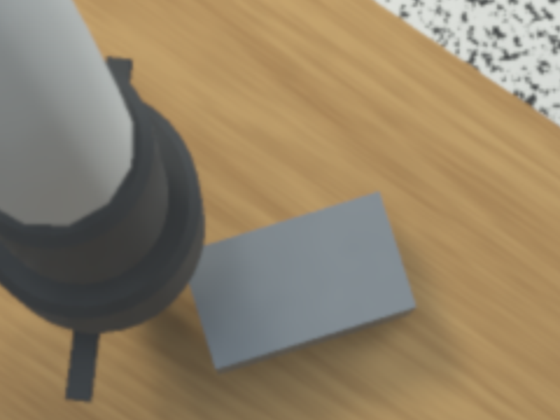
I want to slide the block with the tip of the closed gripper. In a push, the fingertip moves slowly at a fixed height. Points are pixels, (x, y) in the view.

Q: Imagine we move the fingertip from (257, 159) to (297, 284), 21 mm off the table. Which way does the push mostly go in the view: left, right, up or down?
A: down

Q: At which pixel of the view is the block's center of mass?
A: (296, 285)

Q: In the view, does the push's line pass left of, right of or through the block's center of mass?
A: Through it

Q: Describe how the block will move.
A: It slides along with almost no turn.
